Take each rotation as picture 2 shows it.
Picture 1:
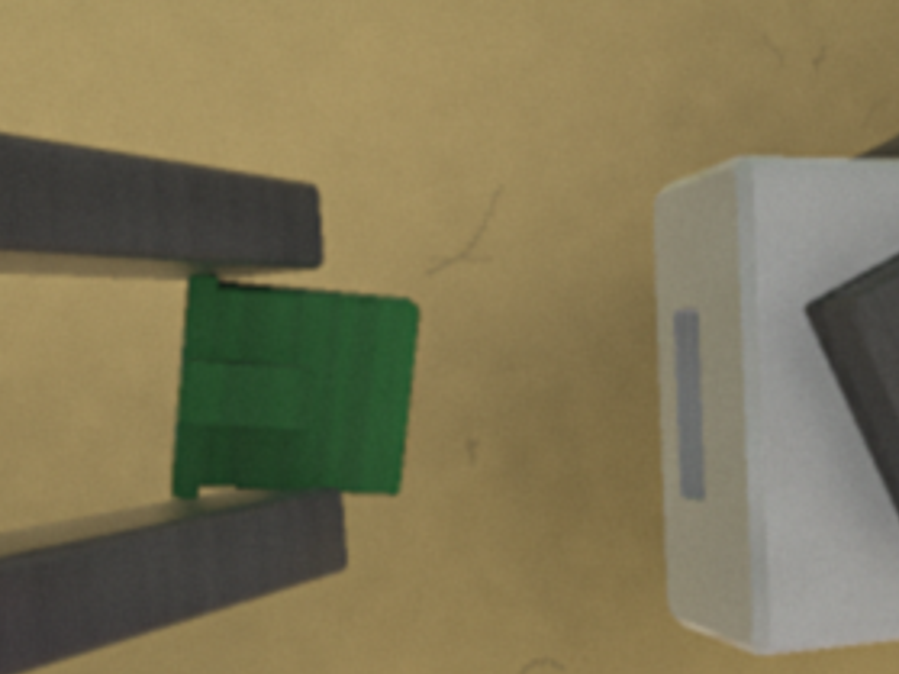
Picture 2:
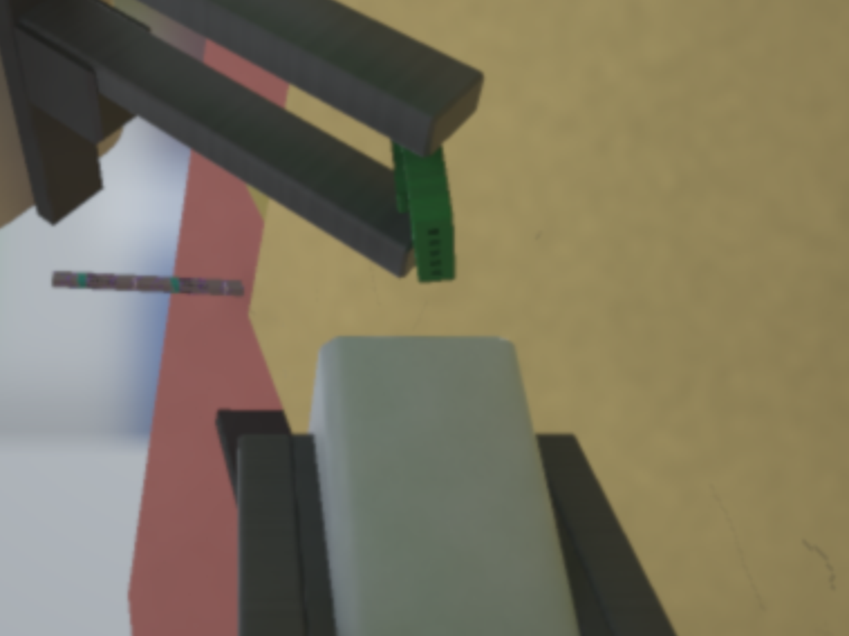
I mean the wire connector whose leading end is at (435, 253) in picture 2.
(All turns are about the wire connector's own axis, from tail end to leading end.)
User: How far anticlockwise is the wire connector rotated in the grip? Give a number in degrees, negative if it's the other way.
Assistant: 12

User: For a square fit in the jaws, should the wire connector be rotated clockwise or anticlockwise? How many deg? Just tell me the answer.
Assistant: clockwise, 12°
